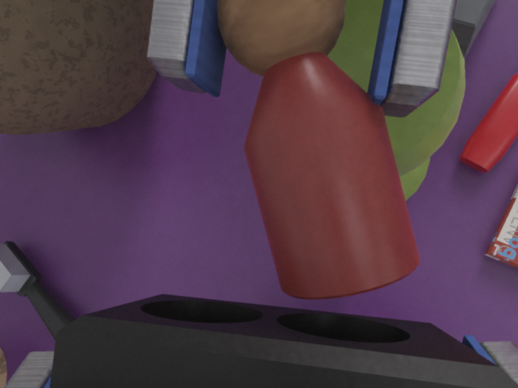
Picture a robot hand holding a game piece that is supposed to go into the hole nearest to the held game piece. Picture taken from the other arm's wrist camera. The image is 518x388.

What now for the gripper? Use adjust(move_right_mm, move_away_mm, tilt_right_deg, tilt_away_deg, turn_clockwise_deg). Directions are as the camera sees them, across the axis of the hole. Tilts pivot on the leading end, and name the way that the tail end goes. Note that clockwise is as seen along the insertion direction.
adjust(-0.7, 6.6, 17, 13, 0)
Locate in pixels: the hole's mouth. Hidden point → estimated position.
(340, 325)
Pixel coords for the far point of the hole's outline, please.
(341, 315)
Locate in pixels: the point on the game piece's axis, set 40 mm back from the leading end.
(281, 16)
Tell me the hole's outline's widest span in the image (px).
135 px
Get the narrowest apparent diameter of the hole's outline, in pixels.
24 px
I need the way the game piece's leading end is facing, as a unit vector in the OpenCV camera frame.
[0.26, 0.96, 0.05]
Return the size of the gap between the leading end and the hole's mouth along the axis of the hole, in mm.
9 mm
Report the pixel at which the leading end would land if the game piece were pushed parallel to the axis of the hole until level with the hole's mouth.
(344, 334)
